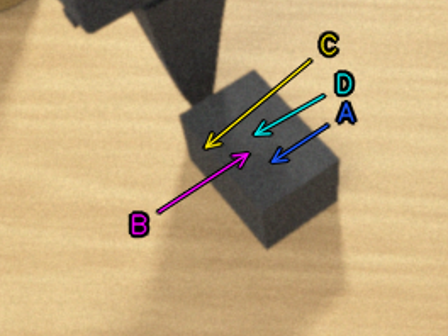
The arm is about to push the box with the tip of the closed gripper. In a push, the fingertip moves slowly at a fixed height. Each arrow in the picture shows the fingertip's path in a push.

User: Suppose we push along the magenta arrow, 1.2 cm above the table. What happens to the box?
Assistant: It slides, and turns clockwise by about 35° (seen from above).
